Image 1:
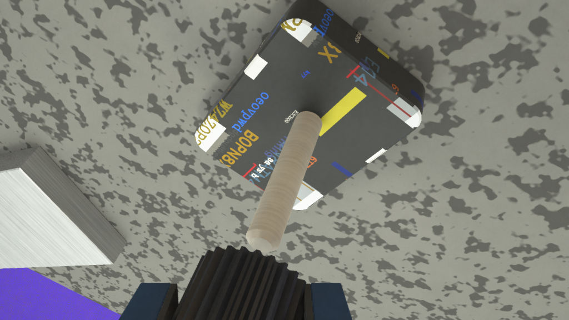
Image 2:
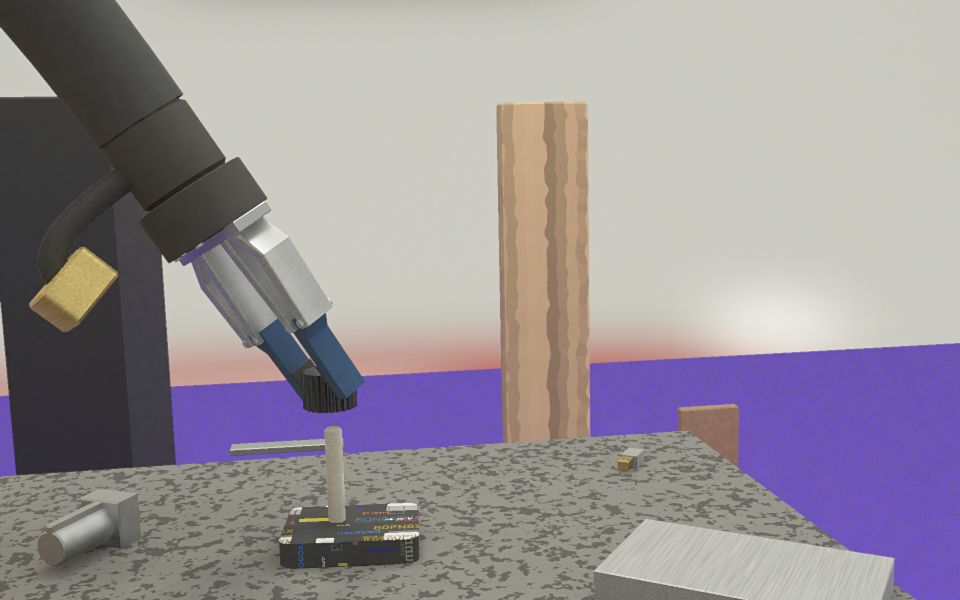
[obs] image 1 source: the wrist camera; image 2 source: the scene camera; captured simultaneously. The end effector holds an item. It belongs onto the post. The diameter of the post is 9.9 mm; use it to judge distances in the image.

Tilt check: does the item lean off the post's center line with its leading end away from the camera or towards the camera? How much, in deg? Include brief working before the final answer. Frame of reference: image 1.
Leading end at (253, 282)
10 mm back along its center line: (241, 316)
If it were straight, that would be at (241, 316)
The difference has a component of 0.0 px away from the camera
At about 1.81 px/mm, that's 0.0 / 1.81 = 0.0 mm
Its rear end leans asin(0.0 / 10) = 0° that way
=> 0 deg

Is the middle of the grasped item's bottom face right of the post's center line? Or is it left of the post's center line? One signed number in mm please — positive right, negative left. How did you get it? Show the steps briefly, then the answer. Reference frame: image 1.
Leading end at (253, 282), post at (260, 245)
Gap along the axis ≈ 11.8 mm
Pushed straight on, it lands at (267, 246)
Its miss has a component of 6.7 px right
Scale that way ≈ 3.59 px/mm
Offset = 6.7 / 3.59 = 1.9 mm
=> 1.9
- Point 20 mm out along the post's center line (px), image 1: (236, 307)
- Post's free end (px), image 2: (333, 427)
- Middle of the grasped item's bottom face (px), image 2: (330, 406)
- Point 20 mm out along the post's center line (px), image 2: (331, 393)
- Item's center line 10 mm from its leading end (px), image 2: (329, 389)
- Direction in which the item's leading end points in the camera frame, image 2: [0.02, 0.99, 0.15]
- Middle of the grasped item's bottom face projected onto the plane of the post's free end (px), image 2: (331, 426)

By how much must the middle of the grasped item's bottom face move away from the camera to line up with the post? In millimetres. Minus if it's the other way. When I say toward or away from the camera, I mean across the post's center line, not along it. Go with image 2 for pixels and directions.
-1.7
